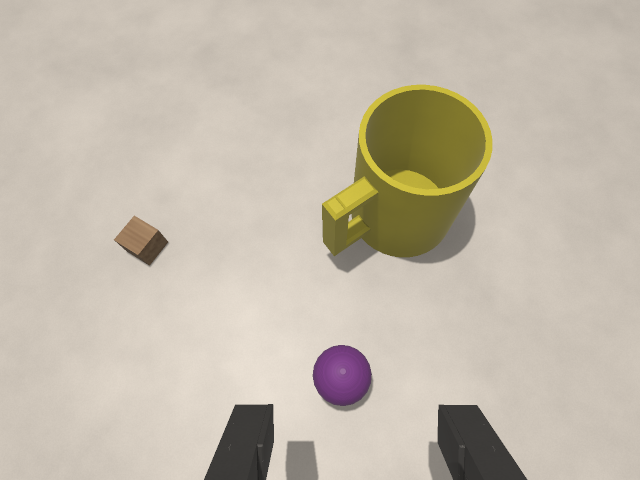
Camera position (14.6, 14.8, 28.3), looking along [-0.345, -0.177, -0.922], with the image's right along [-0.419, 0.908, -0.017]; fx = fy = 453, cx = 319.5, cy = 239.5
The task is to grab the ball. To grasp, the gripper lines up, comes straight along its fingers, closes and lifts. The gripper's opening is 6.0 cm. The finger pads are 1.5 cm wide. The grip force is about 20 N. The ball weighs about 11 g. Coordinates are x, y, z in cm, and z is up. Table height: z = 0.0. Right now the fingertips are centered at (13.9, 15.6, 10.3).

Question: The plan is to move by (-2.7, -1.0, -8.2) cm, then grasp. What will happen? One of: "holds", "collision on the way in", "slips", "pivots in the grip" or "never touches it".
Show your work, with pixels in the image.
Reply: Open fingertips: (296, 370) and (404, 370)
Their height above the table: 2.1 cm
Way in: clear.
The fingers overlap it by 1.3 cm from their tips.
Width at the pads: 3.1 cm
Once gripped, the pads press on it about 15° from head-on.
Weight: about 11 g
Center of mass: (342, 374)
The pads can hold that.
Answer: holds

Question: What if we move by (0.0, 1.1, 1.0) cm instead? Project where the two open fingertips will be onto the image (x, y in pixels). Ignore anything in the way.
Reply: (298, 436) and (473, 436)

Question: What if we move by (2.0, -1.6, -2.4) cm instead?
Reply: (223, 453) and (370, 453)

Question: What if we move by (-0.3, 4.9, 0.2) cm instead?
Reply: (401, 477) and (575, 478)

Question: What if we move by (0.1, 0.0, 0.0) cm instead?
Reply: (273, 423) and (437, 424)

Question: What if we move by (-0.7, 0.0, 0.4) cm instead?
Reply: (281, 403) and (446, 403)

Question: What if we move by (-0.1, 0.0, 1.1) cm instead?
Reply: (271, 420) and (445, 420)

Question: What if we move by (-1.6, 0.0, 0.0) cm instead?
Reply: (293, 380) and (451, 380)
